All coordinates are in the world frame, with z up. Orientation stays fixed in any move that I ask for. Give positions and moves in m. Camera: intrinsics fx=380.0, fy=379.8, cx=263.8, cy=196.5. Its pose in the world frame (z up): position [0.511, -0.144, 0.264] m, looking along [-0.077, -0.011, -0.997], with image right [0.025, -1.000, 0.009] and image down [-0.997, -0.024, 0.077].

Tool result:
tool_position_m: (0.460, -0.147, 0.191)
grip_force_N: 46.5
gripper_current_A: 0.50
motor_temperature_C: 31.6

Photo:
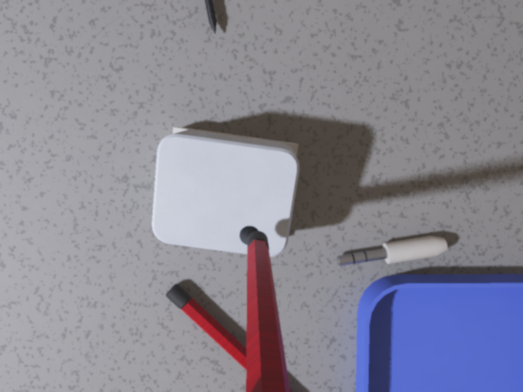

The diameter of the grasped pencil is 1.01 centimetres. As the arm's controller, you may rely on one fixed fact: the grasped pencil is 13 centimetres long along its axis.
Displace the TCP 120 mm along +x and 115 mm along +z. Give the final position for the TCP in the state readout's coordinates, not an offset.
(0.580, -0.147, 0.306)

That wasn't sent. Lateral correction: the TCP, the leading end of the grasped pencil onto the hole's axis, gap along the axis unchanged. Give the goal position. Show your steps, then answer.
Now at (0.460, -0.147, 0.191)
Move by (-0.002, 0.004, 0.000)
x: 0.460 - 0.002 = 0.458
y: -0.147 + 0.004 = -0.143
z: 0.191 + 0.000 = 0.191
=> (0.458, -0.143, 0.191)
